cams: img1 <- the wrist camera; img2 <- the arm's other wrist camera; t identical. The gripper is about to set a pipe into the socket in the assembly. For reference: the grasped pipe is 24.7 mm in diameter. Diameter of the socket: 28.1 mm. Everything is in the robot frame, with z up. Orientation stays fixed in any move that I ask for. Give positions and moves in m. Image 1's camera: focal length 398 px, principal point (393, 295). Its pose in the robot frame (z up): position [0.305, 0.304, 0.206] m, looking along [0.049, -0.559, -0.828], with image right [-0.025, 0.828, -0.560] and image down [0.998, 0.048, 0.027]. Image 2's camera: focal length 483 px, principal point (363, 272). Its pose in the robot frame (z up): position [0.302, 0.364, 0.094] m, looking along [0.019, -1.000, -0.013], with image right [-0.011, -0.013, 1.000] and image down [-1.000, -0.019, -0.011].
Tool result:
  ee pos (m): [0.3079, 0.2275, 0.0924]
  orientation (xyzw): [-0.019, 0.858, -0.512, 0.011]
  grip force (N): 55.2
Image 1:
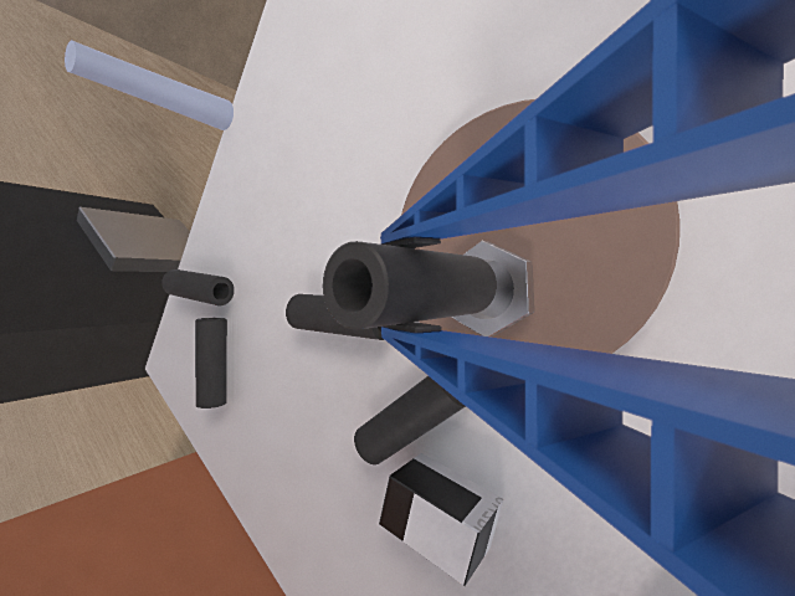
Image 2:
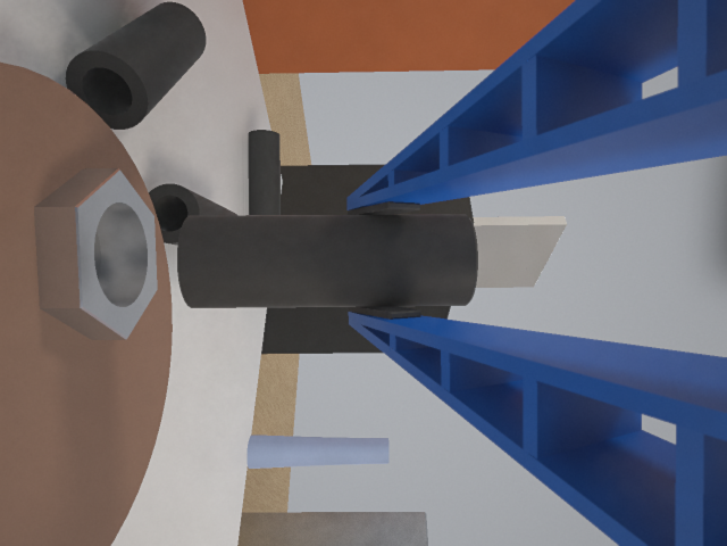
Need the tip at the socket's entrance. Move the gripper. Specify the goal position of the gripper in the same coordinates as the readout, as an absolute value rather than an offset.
[0.3100, 0.2268, 0.0733]
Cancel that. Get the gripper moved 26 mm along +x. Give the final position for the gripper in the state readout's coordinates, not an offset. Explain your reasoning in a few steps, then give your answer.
Now at [0.3079, 0.2275, 0.0924]
Move by [0.0260, 0.0000, 0.0000]
x: 0.3079 + 0.0260 = 0.3339
y: 0.2275 + 0.0000 = 0.2275
z: 0.0924 + 0.0000 = 0.0924
So: [0.3339, 0.2275, 0.0924]
